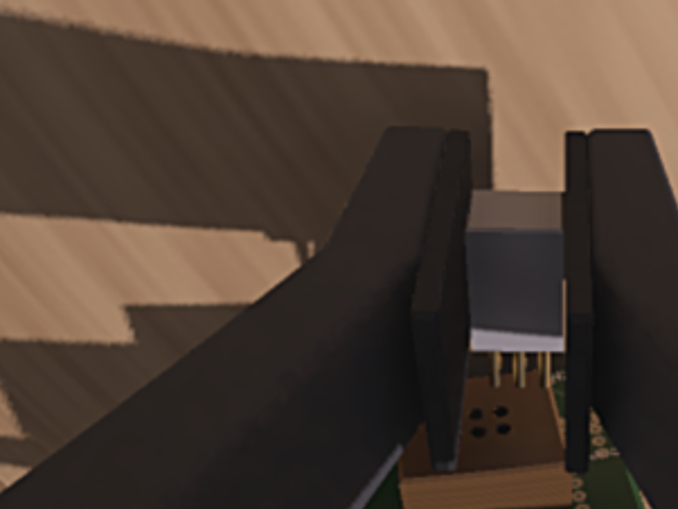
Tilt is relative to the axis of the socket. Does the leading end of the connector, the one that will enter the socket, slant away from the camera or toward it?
away
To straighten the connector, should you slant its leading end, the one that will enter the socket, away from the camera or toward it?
toward
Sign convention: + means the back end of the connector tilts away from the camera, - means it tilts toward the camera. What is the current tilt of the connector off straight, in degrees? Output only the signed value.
-2
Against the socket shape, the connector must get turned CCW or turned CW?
CCW
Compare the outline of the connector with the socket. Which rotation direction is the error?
Clockwise
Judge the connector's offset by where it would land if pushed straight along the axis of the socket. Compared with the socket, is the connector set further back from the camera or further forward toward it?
Further back
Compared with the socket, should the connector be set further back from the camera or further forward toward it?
Further forward
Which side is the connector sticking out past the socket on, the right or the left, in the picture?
right
